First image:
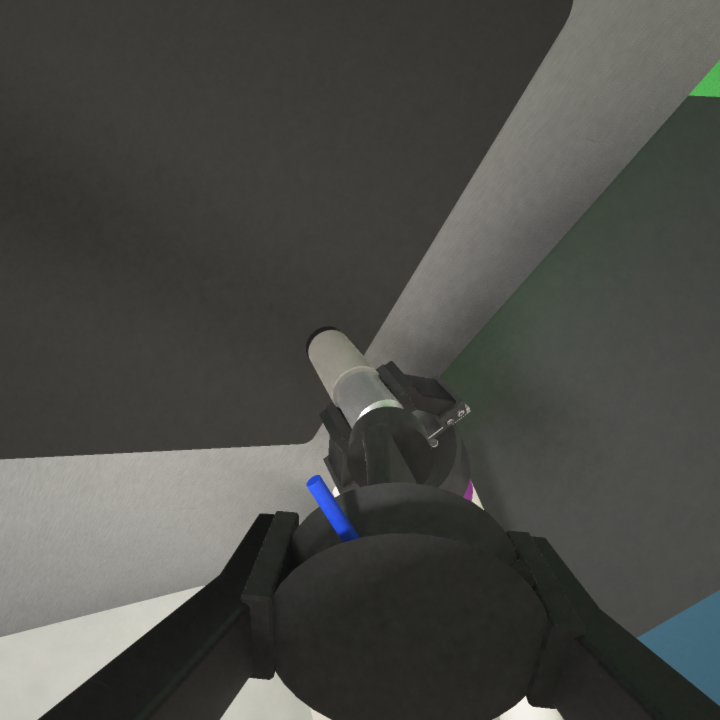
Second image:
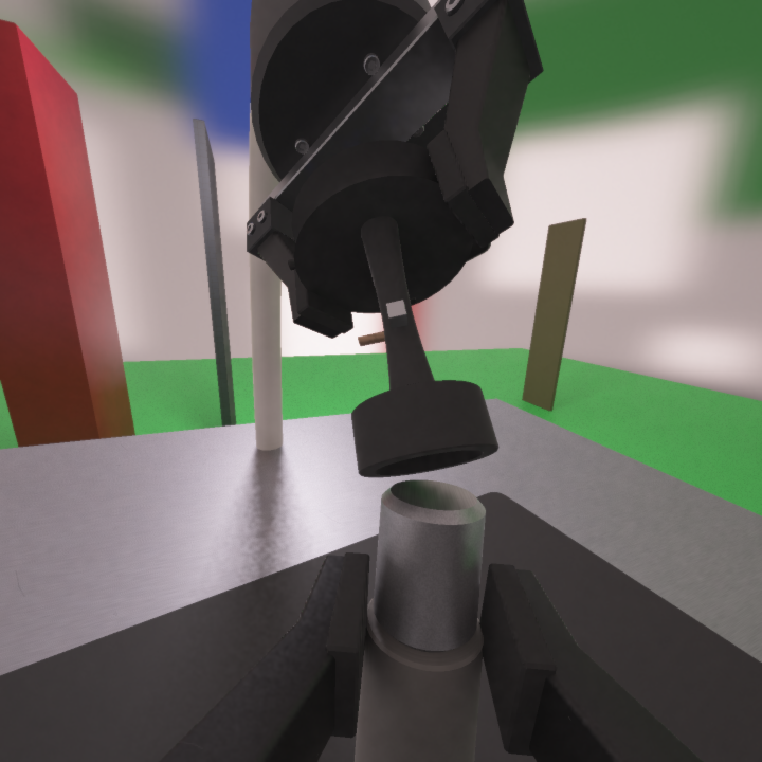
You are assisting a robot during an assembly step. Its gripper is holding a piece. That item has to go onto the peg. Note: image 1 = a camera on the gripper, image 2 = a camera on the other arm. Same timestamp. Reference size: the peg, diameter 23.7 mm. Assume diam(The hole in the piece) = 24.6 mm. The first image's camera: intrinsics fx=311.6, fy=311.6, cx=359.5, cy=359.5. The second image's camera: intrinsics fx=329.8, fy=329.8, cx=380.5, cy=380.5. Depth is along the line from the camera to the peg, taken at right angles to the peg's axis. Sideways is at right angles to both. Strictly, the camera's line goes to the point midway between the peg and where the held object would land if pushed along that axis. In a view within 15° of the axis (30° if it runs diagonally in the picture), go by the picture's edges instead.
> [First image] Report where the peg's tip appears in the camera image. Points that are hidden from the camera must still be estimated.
(382, 425)
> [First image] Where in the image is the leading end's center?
(388, 441)
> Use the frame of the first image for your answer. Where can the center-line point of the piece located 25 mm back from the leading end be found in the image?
(391, 481)
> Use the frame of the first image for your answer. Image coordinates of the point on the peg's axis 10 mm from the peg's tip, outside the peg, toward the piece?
(393, 441)
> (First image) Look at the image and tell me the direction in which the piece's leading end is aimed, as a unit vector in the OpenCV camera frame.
[0.05, -0.28, 0.96]
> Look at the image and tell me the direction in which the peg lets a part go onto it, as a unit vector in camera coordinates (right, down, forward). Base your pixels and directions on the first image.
[-0.37, -0.44, 0.82]
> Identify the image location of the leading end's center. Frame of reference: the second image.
(428, 463)
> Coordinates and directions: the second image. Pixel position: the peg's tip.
(432, 493)
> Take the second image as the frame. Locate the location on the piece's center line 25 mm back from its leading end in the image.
(407, 365)
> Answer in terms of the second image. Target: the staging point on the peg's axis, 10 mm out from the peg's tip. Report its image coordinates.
(436, 450)
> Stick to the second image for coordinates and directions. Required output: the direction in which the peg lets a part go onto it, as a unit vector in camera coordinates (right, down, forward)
[-0.08, 1.00, 0.01]
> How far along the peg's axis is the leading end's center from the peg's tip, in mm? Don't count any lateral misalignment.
7 mm
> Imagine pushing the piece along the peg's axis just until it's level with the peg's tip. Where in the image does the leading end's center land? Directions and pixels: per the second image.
(425, 495)
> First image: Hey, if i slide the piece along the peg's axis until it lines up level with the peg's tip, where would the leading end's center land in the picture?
(381, 430)
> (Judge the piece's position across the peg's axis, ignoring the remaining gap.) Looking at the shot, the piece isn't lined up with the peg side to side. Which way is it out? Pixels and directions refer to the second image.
Left
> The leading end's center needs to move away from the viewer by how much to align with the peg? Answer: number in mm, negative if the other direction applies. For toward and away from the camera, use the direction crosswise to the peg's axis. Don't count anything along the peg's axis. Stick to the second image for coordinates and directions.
2
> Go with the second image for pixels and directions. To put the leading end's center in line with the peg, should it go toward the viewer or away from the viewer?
Away
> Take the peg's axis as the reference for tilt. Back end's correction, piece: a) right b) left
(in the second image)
a
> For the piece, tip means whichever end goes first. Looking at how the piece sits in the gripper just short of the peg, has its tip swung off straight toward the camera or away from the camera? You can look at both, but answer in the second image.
Its tip has swung 21° toward the camera.
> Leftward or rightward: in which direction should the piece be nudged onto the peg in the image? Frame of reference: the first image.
Rightward
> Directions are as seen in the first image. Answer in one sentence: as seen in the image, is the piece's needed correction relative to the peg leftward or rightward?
Its needed correction is rightward.
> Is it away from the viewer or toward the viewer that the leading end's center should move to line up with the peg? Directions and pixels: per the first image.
Toward
